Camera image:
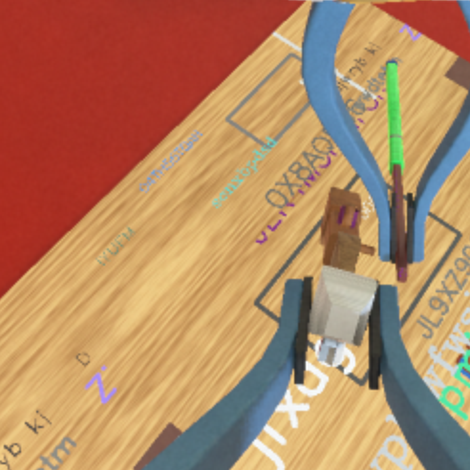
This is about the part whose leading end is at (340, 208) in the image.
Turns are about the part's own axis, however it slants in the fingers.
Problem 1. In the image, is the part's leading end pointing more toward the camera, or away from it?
away
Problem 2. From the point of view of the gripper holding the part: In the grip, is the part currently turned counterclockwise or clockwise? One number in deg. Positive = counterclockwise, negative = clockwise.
-12
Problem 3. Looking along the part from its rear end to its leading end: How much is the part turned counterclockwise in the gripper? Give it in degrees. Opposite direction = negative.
-12
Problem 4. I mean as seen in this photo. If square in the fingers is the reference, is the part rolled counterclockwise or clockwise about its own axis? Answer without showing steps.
clockwise
